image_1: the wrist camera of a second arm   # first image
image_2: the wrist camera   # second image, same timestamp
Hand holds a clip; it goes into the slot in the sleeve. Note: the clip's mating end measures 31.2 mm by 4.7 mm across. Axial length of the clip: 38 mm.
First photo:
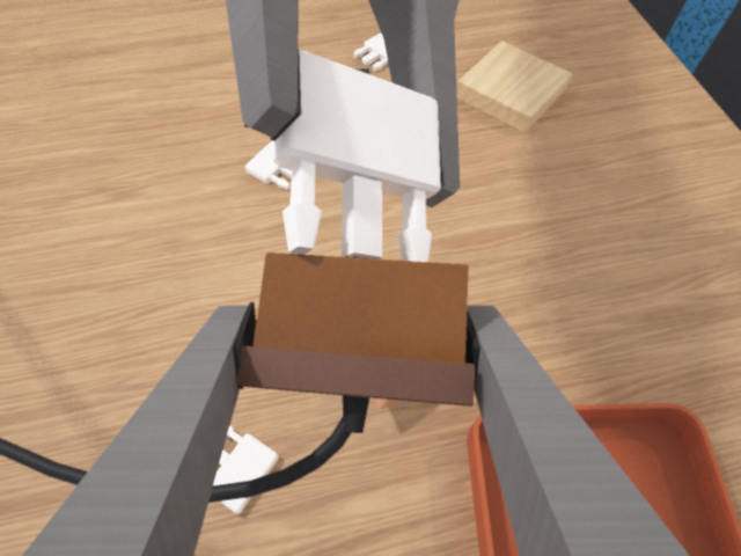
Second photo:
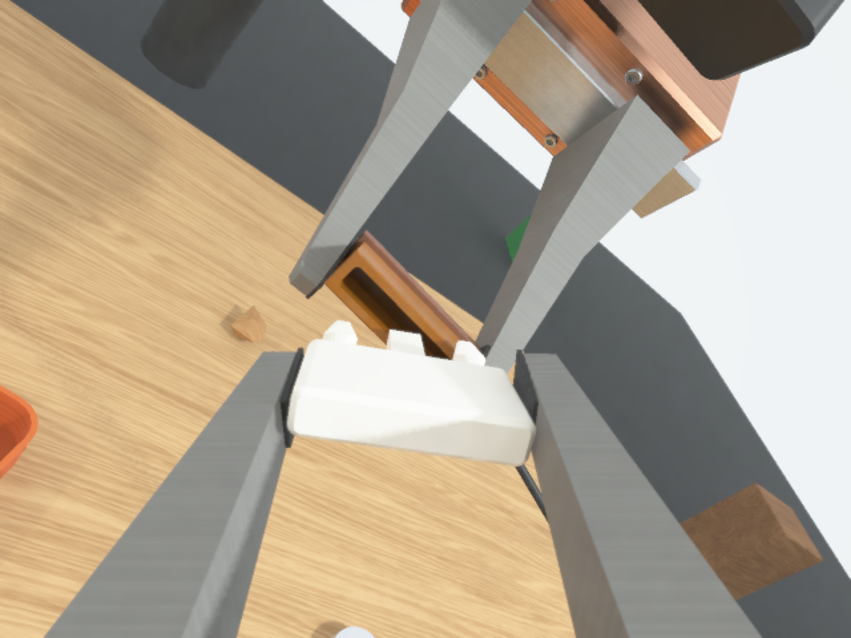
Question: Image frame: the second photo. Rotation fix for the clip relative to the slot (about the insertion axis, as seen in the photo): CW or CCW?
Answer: CW
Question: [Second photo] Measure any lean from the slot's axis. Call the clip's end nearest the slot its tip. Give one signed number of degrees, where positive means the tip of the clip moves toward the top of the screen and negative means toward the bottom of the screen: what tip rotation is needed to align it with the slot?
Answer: -4
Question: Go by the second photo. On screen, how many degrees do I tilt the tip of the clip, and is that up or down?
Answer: 4°, down
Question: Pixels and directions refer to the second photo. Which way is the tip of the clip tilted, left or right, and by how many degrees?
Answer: Left, 3 degrees
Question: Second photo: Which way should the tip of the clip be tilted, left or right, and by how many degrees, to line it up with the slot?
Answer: Right, 3 degrees
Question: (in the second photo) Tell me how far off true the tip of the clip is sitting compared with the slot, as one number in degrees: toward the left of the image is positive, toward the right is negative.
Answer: 3°
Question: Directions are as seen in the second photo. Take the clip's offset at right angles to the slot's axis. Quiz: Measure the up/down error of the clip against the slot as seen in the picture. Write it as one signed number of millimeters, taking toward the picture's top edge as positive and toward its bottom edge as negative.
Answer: -2.1 mm
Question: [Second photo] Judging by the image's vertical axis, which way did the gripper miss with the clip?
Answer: Down
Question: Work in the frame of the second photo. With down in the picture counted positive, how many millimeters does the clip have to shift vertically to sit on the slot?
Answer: -2.1 mm
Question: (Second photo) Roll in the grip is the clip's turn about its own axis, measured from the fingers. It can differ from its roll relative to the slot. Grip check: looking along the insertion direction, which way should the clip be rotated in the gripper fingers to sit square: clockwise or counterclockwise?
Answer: Counterclockwise
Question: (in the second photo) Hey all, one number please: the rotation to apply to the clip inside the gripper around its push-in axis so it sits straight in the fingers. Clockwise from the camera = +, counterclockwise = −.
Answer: -10°
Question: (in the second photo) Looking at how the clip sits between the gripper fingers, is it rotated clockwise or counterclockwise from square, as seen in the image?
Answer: Clockwise
